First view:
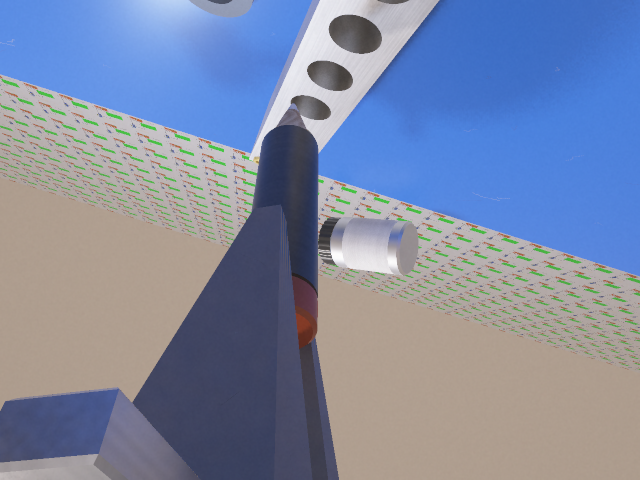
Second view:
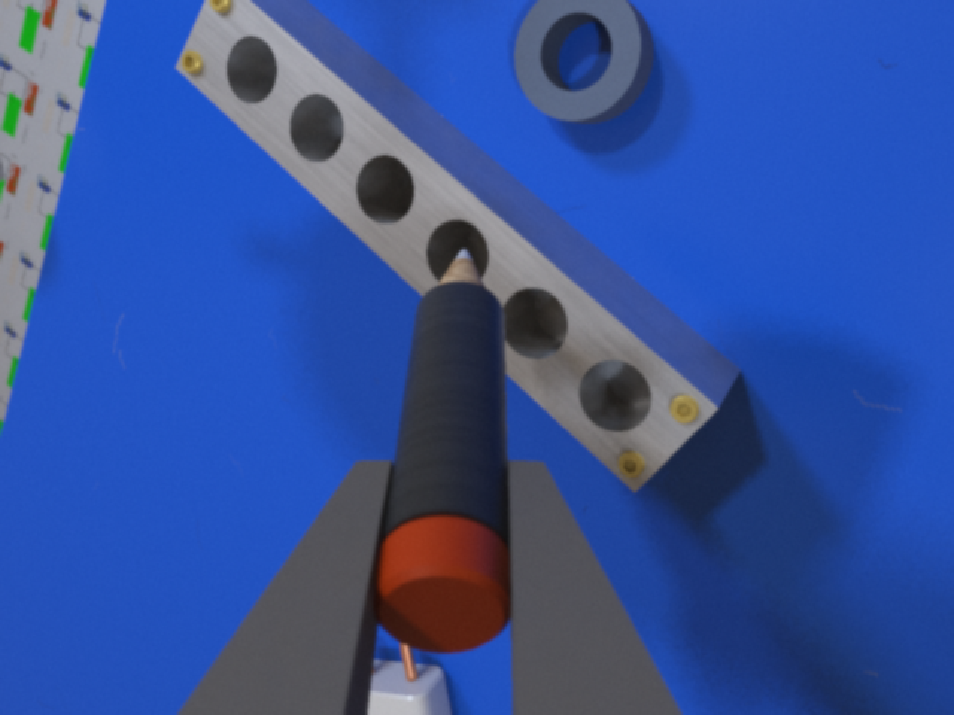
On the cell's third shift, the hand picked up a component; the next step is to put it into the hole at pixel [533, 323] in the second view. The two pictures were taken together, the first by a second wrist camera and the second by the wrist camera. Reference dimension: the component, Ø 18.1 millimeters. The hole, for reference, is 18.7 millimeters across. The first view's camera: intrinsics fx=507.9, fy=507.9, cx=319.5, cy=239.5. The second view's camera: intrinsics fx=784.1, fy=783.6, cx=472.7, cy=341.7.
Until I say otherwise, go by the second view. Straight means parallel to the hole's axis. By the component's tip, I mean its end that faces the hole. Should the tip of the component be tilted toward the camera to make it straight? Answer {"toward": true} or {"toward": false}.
{"toward": true}
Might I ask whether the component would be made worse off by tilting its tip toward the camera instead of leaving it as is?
No
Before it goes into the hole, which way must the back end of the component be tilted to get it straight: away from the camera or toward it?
The back end must be tilted 15° away from the camera.
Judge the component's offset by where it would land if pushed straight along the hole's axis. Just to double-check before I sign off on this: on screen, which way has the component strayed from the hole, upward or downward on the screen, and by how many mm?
Upward, 21.7 mm
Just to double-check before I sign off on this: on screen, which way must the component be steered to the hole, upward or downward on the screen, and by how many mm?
Downward, 21.7 mm
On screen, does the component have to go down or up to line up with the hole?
Down
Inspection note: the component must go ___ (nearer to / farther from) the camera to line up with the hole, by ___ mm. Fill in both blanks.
Nearer to, 1.3 mm
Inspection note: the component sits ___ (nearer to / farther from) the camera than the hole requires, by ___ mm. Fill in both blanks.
Farther from, 1.3 mm
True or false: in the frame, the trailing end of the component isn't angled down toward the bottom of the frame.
False
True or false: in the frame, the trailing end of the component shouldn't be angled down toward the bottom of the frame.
True
